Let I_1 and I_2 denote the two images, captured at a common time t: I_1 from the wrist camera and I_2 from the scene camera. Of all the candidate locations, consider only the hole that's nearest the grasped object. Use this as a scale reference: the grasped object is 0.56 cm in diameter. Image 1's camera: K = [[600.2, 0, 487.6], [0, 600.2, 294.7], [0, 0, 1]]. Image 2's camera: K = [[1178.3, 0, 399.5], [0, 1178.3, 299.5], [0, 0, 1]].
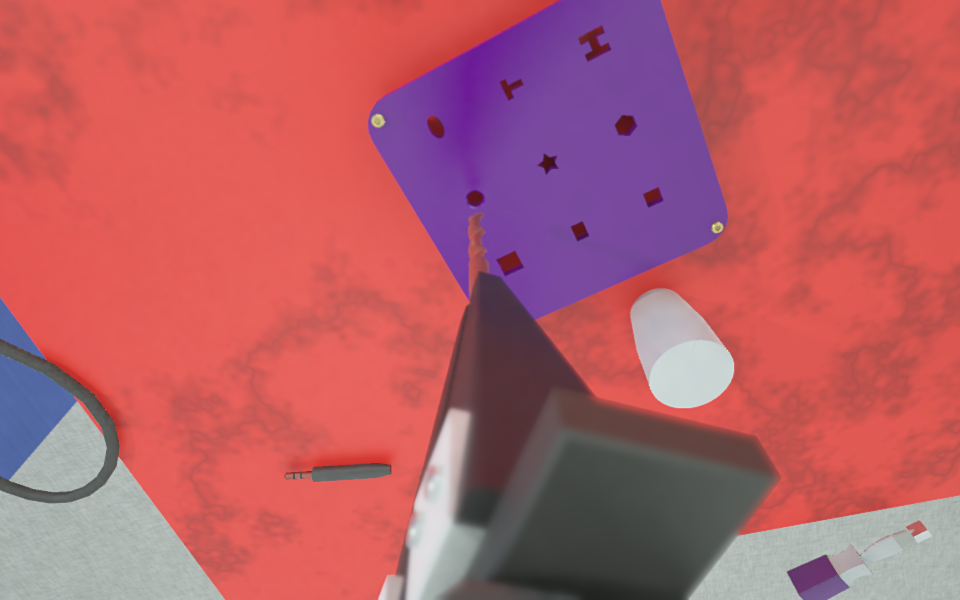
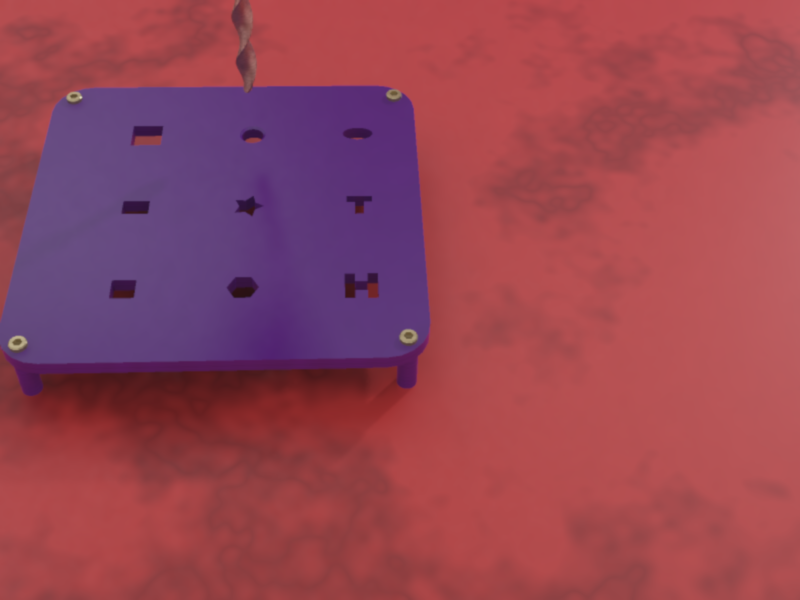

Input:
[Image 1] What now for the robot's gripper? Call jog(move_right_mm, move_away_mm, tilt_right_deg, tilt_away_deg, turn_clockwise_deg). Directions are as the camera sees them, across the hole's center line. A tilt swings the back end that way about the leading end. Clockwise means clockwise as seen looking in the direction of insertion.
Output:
jog(0.0, 0.0, 0, 0, 0)
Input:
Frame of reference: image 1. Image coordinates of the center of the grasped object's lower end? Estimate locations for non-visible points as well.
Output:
(476, 217)
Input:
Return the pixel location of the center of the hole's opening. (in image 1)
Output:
(475, 199)
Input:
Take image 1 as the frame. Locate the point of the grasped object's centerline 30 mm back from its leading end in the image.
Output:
(478, 256)
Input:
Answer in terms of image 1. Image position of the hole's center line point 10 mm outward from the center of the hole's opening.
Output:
(475, 209)
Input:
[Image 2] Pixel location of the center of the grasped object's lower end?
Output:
(248, 86)
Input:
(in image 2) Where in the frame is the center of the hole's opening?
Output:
(252, 134)
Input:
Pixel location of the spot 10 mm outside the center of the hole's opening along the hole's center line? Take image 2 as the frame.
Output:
(250, 105)
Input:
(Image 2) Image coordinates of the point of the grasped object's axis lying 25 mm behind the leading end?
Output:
(241, 6)
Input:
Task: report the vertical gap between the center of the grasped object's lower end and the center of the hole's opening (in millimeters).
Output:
16 mm
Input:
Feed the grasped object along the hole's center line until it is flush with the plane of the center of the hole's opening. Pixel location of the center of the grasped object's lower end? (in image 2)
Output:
(252, 134)
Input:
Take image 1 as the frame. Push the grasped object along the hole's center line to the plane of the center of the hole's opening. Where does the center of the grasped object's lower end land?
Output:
(475, 199)
